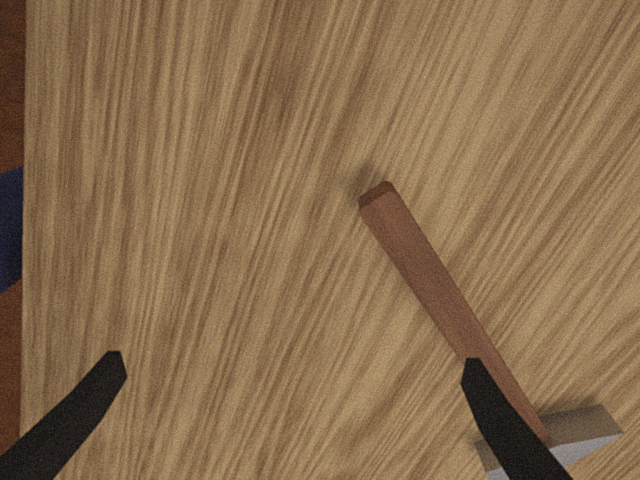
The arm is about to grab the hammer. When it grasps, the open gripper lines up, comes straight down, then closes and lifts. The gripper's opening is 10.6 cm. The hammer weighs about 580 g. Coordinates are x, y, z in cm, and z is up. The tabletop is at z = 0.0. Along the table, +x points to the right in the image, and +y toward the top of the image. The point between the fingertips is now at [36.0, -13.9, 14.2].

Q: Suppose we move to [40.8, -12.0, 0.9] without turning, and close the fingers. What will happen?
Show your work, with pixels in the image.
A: Open fingertips: [301, 178] and [478, 181]
Their height above the table: 0.9 cm
Way in: clear.
The fingers overlap it by 1.2 cm from their tips.
They only catch its edge, so the first finger pushes it aside.
Answer: A finger catches its edge, and pushes it aside.

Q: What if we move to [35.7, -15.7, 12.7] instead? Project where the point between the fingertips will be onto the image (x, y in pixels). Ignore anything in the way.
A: [290, 373]

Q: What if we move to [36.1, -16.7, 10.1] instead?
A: [305, 346]

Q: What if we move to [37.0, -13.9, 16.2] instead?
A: [326, 422]

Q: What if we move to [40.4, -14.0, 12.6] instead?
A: [423, 336]
